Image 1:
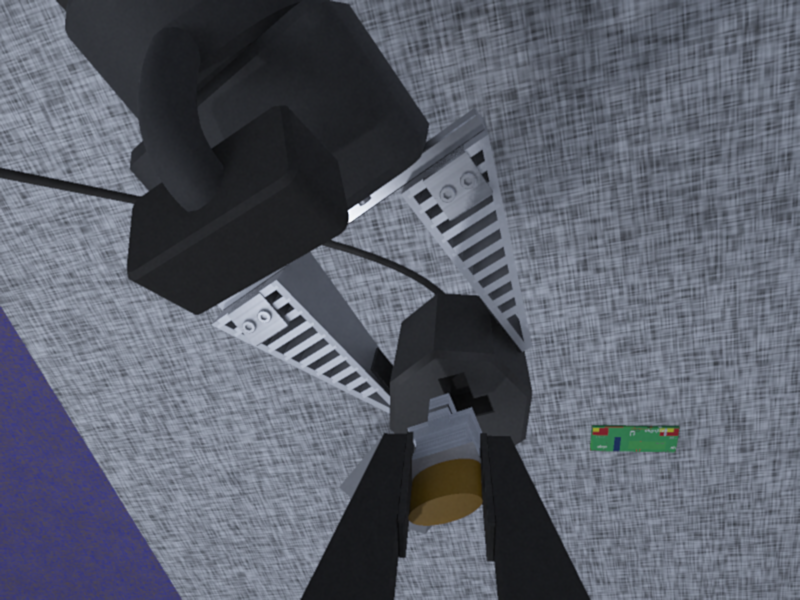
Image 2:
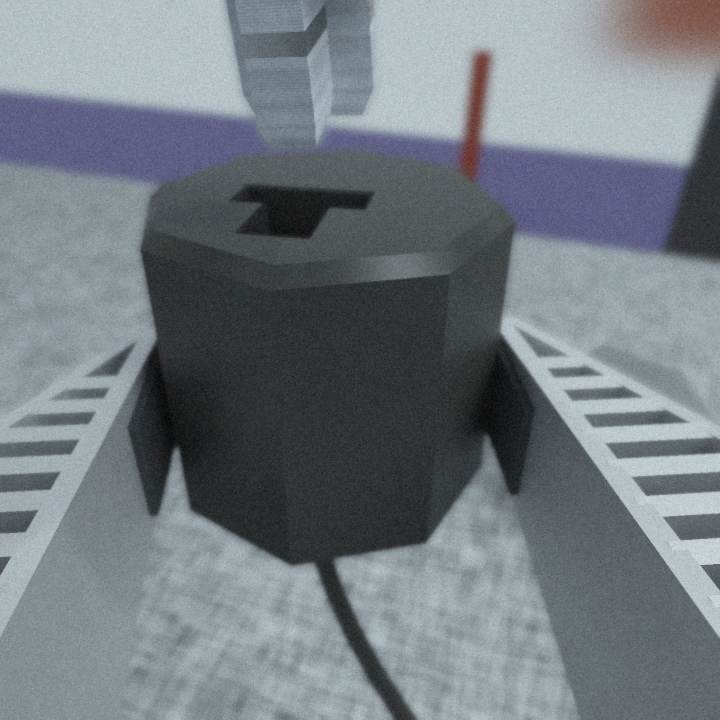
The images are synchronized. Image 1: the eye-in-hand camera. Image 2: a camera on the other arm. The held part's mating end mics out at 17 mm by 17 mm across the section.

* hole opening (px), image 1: (459, 397)
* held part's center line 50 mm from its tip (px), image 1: (445, 505)
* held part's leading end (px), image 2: (304, 125)

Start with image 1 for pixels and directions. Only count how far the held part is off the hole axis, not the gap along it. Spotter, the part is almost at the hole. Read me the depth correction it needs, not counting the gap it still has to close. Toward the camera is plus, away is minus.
-2 mm
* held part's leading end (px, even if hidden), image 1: (448, 413)
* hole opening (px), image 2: (292, 209)
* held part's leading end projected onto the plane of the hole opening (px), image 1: (449, 392)

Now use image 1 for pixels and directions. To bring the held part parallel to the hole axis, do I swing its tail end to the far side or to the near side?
far side
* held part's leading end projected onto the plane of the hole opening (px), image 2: (308, 219)
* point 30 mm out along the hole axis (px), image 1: (459, 453)

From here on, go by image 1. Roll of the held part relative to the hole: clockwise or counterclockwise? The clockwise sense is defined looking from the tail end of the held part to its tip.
counterclockwise

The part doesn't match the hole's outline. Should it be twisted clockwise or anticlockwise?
clockwise
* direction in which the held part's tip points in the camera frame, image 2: [0.07, 0.76, 0.64]

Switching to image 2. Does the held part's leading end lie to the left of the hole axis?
no

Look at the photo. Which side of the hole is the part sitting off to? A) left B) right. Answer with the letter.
B
